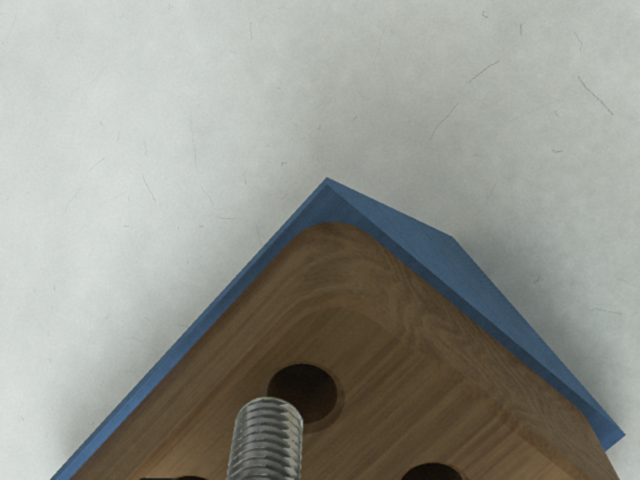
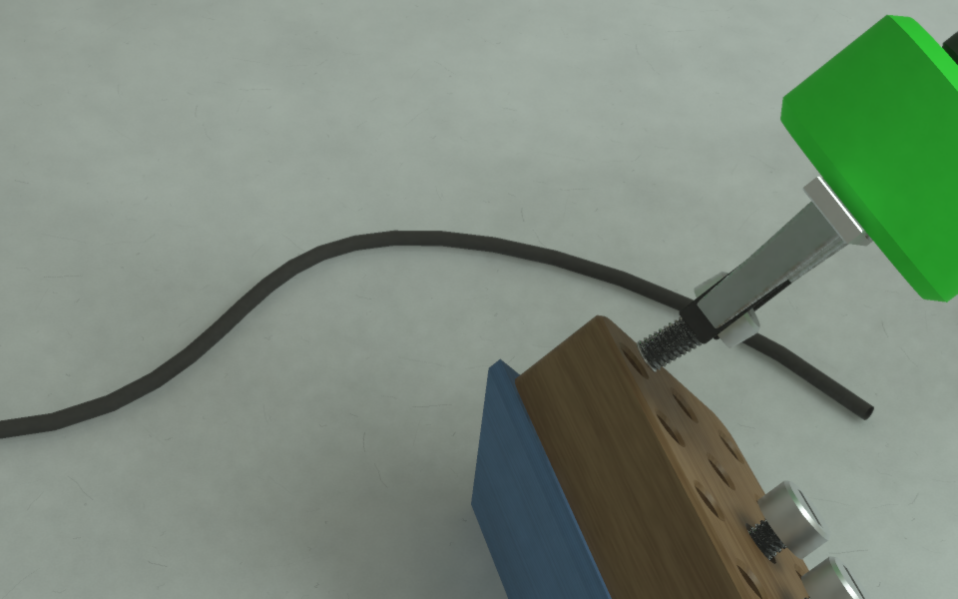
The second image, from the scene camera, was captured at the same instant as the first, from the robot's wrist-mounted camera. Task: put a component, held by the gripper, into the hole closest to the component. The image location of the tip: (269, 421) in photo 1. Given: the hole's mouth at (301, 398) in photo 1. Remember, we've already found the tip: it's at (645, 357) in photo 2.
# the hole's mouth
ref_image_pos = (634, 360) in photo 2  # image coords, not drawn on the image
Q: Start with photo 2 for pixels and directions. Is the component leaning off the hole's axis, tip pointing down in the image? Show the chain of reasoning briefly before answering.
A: Tip at (645, 357)
10 mm back along its center line: (671, 342)
If it were straight, that would be at (669, 338)
The difference has a component of 3.7 px down in the image
At about 3.09 px/mm, that's 3.7 / 3.09 = 1.2 mm
Its tail end leans asin(1.2 / 10) = 7° that way, so its tip points up in the image
Answer: no

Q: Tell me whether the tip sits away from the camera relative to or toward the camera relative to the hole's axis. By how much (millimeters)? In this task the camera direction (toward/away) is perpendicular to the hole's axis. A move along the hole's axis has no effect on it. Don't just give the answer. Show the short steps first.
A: Photo 2: tip at (645, 357), hole at (634, 360)
Photo 1: tip at (269, 421), hole at (301, 398)
Let g be the gap along the axis, d the offset away from photo 2's camera, and s the offset downward in photo 2
s ≈ 1.4 mm
In photo 2 it looks 3.6 mm out along the axis: 0.98 g + 0.18 d = 3.6
In photo 1 it looks -5.5 mm across the axis (right is positive): 1.0 d + 0.08 s = -5.5
Solving: g = 4.7 mm, d = -5.6 mm
Answer: toward, 5.6 mm

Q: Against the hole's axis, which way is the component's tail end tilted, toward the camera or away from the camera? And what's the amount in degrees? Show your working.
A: Tip at (645, 357)
10 mm back along its center line: (671, 342)
If it were straight, that would be at (669, 338)
The difference has a component of 0.1 px toward the camera
At about 0.48 px/mm, that's 0.1 / 0.48 = 0.2 mm
Its tail end leans asin(0.2 / 10) = 1° that way, so its tip points away from the camera
Answer: toward, 1°
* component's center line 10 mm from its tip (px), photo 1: (265, 463)
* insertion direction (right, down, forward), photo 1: [0.00, -0.37, 0.93]
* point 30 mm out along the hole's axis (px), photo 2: (705, 305)
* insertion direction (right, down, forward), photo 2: [-0.76, 0.61, 0.23]
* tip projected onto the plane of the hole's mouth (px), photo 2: (634, 366)
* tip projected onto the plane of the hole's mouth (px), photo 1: (271, 406)
